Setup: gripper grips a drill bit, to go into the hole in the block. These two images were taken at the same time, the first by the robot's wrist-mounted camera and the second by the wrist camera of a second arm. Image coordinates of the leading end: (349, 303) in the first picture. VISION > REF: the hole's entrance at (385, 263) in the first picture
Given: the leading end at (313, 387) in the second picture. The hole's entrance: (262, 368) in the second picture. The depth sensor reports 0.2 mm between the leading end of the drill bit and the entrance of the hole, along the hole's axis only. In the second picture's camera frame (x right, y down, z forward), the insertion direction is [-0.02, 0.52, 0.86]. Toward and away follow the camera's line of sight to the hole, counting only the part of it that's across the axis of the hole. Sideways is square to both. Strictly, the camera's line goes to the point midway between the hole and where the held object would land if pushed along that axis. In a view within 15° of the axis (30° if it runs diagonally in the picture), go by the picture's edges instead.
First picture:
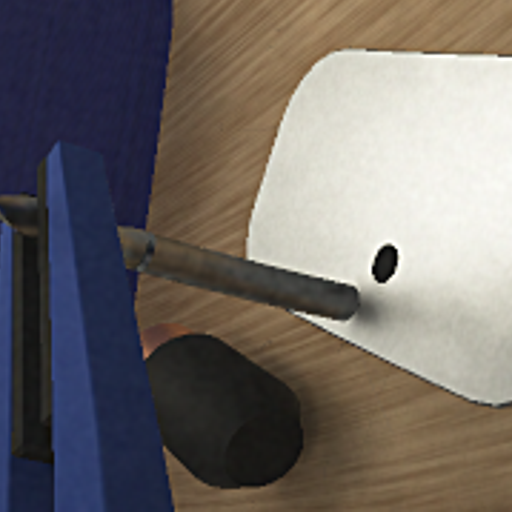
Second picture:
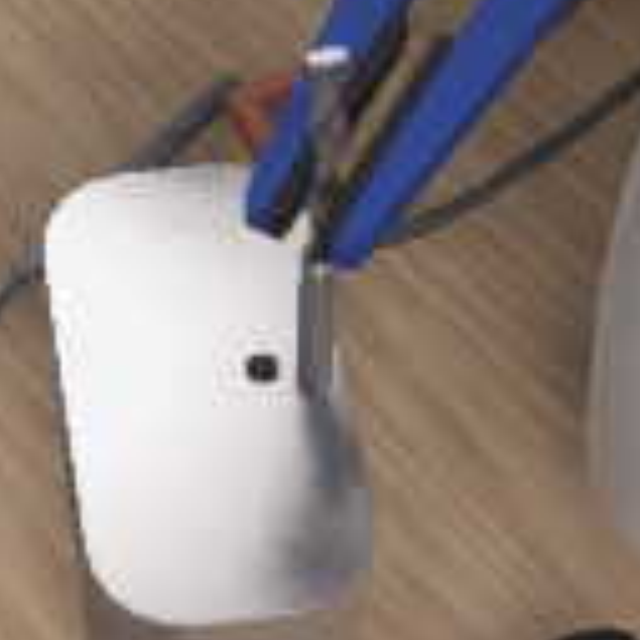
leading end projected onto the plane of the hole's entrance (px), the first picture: (351, 304)
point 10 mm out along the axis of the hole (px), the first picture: (312, 248)
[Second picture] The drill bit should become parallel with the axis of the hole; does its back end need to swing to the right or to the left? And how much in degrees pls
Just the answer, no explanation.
right, 2.0°
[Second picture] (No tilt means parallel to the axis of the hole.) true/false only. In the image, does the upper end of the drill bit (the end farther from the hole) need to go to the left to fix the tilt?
false
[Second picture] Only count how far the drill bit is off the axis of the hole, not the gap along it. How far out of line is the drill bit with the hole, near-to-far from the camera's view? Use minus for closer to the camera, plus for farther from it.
-2.1 mm
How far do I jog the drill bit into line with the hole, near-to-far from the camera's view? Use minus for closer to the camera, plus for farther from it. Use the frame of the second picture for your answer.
+2.1 mm
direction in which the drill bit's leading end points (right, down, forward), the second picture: [0.01, 0.52, 0.86]
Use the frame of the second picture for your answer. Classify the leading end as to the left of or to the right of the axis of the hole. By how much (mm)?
right, 6.4 mm
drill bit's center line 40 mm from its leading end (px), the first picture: (27, 216)
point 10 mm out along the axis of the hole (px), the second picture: (265, 322)
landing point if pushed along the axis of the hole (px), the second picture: (313, 388)
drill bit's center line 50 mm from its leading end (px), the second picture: (324, 123)
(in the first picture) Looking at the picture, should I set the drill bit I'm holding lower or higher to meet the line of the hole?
higher
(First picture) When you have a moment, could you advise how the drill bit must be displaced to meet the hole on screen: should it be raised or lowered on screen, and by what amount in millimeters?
Raised, 5.2 mm
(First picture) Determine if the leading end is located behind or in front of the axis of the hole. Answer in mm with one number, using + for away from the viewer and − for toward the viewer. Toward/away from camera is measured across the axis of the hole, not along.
4.3
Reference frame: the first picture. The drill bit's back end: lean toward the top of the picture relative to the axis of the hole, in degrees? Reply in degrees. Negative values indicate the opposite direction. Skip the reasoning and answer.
1.9
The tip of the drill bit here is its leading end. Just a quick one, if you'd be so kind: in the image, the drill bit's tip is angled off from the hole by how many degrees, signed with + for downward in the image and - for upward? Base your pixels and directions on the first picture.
+1.9°
